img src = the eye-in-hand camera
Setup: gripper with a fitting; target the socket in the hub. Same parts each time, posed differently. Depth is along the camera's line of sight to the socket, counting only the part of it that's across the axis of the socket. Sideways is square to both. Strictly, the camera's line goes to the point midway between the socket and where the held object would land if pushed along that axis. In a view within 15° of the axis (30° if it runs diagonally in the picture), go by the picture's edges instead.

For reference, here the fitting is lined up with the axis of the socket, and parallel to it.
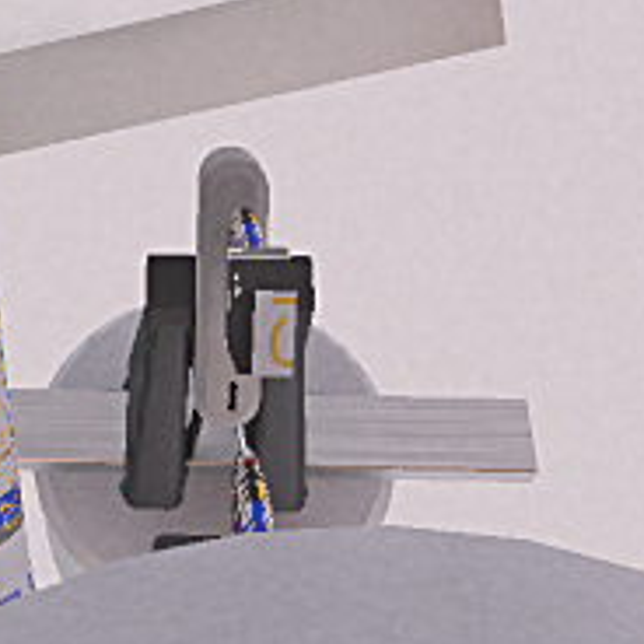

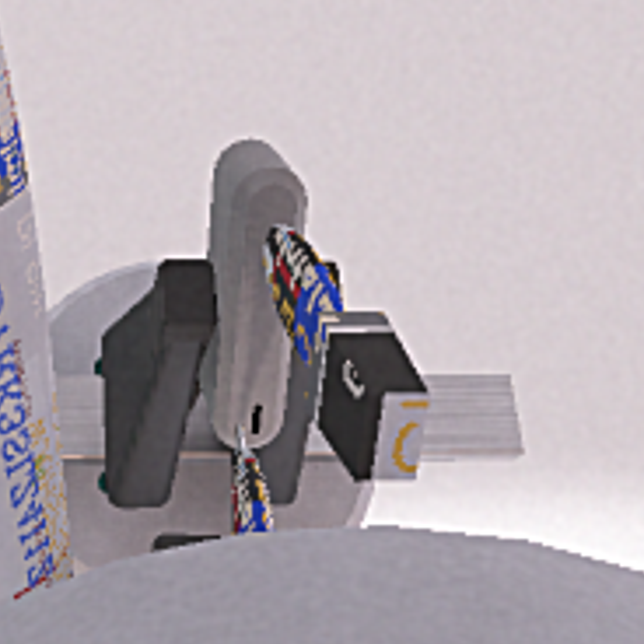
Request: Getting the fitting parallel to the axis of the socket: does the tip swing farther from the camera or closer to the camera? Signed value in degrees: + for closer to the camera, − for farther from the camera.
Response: 10

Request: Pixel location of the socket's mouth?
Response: [256, 419]

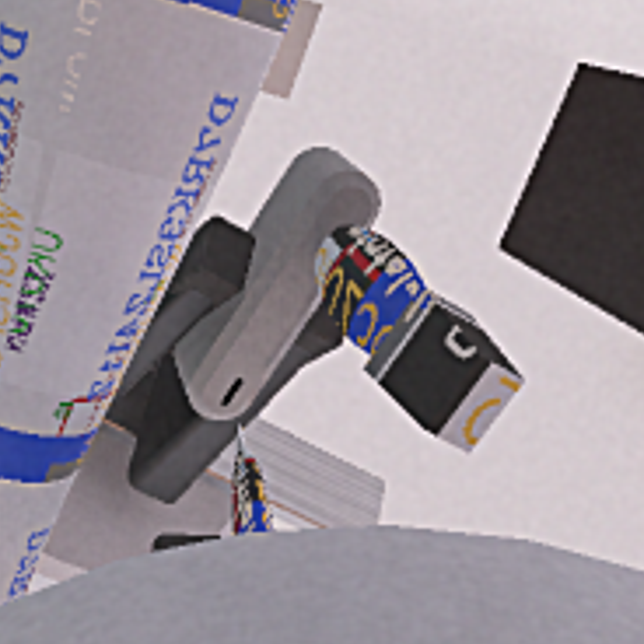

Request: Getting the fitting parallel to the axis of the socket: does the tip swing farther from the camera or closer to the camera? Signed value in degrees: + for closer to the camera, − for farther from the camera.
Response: 9

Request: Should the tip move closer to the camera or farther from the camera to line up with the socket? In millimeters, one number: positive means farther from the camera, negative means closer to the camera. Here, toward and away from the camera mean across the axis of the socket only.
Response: -2

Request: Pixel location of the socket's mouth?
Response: [232, 392]

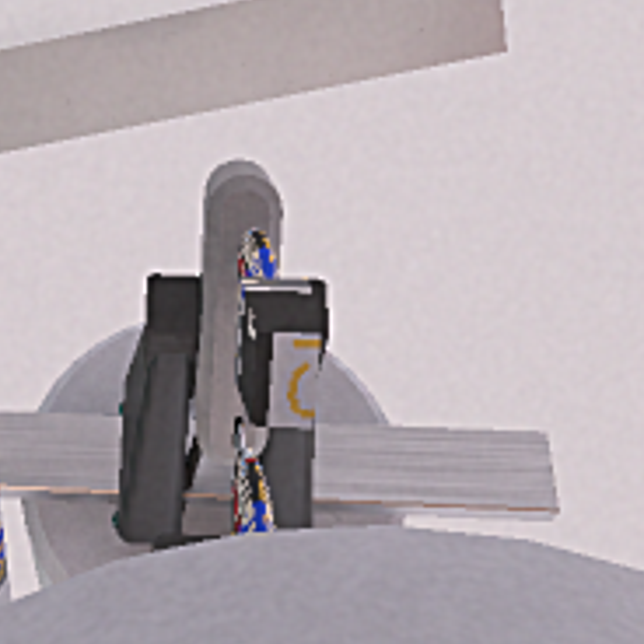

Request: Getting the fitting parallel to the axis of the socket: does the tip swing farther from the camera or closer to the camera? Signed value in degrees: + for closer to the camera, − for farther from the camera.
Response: 0

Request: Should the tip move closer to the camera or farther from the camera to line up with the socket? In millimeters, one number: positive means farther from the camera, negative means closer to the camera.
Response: 0

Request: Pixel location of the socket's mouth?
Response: [238, 432]

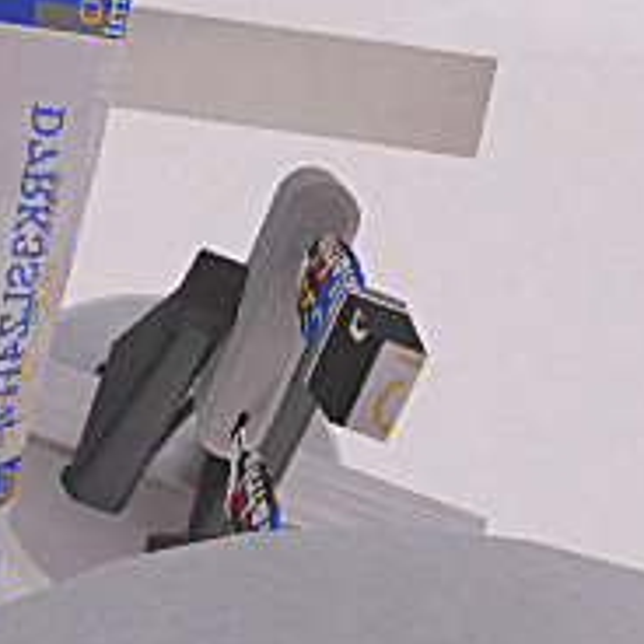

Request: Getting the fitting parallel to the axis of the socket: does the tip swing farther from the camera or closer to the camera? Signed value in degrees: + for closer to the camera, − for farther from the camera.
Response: 0

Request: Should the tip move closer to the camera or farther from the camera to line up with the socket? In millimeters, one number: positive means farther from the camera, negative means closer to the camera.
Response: -1

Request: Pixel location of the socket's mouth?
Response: [239, 426]

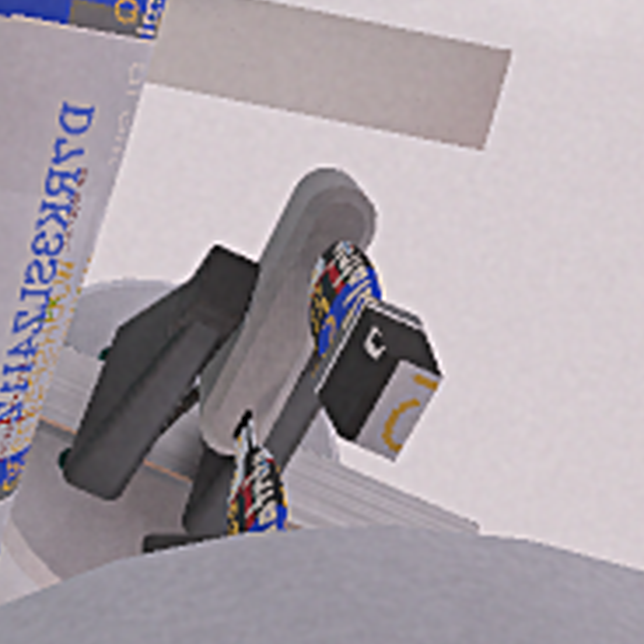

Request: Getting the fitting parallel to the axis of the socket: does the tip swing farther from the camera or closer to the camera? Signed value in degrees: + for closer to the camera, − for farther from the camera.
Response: 0

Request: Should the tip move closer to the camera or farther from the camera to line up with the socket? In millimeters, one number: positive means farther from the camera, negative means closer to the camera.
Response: 0

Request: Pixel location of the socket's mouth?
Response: [242, 425]

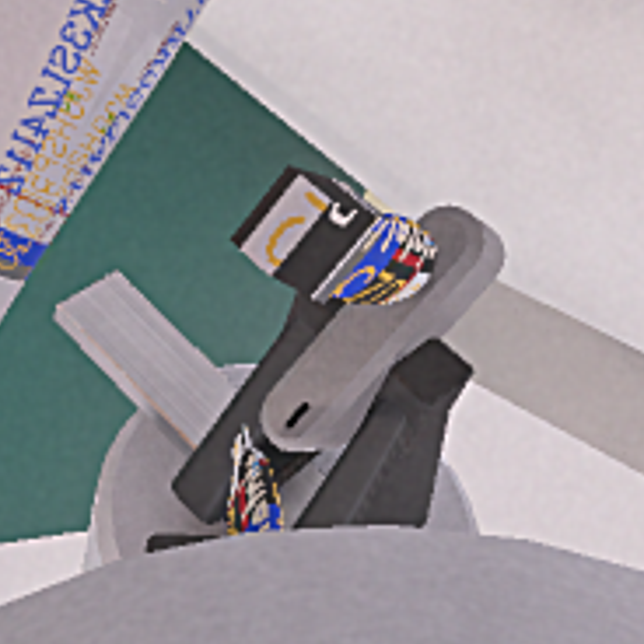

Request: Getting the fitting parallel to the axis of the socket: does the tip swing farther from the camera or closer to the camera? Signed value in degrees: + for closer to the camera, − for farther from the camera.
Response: 26

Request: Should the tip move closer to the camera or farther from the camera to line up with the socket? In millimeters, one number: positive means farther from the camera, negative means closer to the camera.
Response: -6

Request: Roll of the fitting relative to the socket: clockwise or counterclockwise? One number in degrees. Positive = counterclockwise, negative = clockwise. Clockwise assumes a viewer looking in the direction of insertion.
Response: 20

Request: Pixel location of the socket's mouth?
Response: [297, 415]
